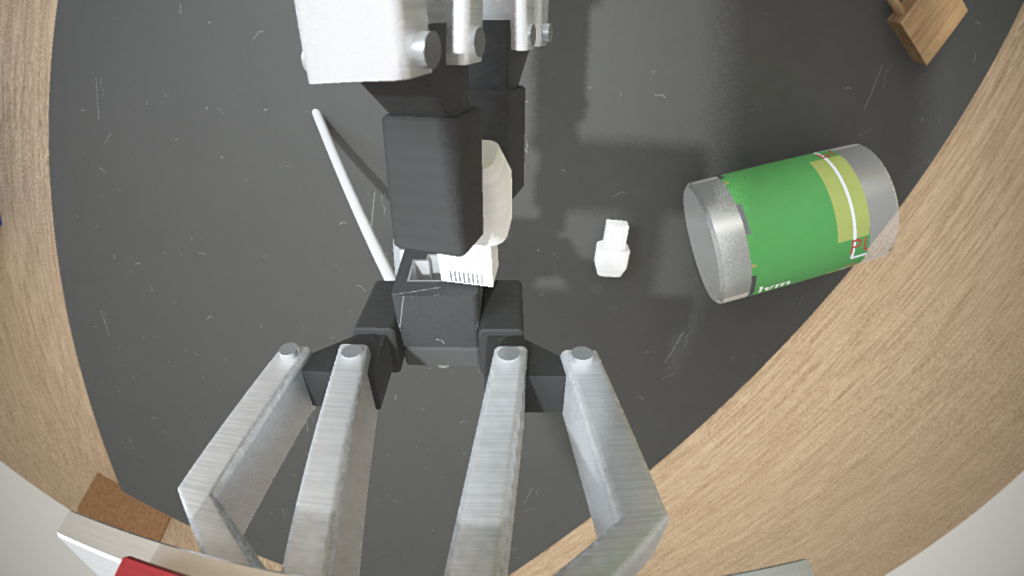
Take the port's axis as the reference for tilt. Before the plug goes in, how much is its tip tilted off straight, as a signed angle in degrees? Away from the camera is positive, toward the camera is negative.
+10°
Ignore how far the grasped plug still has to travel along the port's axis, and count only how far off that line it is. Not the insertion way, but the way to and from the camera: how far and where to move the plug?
4 mm farther from the camera
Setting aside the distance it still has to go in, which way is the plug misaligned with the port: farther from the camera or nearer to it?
Nearer
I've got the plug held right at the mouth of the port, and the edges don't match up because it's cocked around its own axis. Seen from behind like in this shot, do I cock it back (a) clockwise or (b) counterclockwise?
b
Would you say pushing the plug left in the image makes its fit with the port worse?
No
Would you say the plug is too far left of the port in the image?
No
